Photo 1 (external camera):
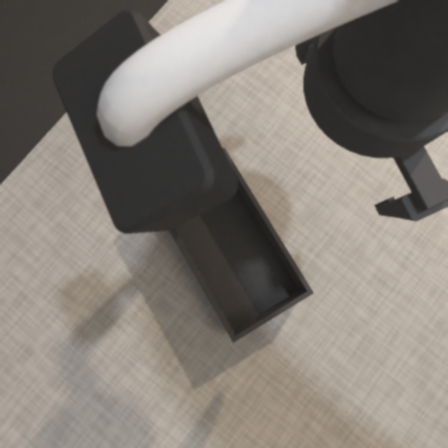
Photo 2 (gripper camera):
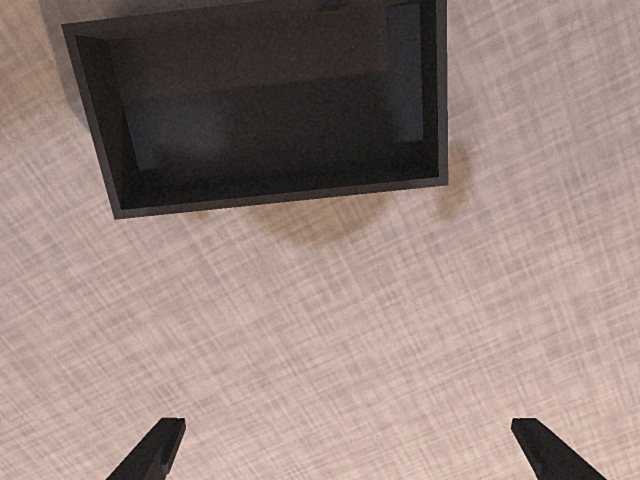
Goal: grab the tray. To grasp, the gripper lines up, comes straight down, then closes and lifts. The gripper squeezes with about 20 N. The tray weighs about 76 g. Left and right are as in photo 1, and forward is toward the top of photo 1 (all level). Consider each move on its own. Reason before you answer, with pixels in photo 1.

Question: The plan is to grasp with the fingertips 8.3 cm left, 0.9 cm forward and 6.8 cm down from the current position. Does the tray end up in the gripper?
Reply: Open fingertips: (192, 100) and (242, 208)
Their height above the table: 3.4 cm
Way in: clear.
Between the pads: nothing. They close 0.2 cm short of it.
Answer: No.

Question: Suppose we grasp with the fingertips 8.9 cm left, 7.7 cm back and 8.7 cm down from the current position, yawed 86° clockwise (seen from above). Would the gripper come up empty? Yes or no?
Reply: Open fingertips: (155, 282) and (262, 226)
Their height above the table: 1.5 cm
Way in: a finger hits the tray at (266, 225).
Answer: Yes

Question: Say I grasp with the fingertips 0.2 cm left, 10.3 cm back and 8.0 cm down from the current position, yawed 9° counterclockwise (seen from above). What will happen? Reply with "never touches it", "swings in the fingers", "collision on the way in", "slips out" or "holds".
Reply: Open fingertips: (275, 231) and (347, 337)
Their height above the table: 2.2 cm
Way in: a finger hits the tray at (275, 229).
Answer: collision on the way in

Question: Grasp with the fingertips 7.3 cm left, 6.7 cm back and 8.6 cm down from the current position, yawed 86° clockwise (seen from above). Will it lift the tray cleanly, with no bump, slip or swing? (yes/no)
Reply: Open fingertips: (174, 270) and (281, 214)
Their height above the table: 1.6 cm
Way in: clear.
The fingers overlap it by 1.6 cm from their tips.
Width at the pads: 7.7 cm
Once gripped, the pads press on it head-on.
Weight: about 76 g
Center of mass: (228, 243), 0.2 cm horizontally from the middle of where it's gripped
The pads can hold that.
Answer: yes
